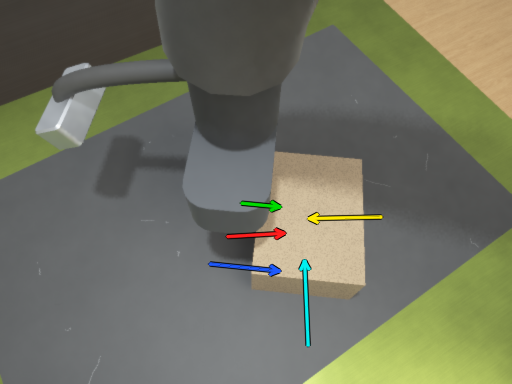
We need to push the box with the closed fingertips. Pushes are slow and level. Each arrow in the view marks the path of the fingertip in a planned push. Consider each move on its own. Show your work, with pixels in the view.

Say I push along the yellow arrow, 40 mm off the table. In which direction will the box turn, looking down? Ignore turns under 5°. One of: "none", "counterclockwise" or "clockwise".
Center of mass: (306, 224)
Path: (381, 216) to (309, 218)
Looking along the push, its line passes 1 mm right of the center of mass.
That leaves almost no lever to turn it.
Answer: none

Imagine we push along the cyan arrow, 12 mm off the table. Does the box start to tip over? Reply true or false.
Center of mass: (306, 224)
Path: (308, 345) to (304, 261)
The push is 12 mm up, and the edge of the base is 61 mm past the center of mass.
Tipping takes table friction over about 5.1, and most tables have less.
Answer: false
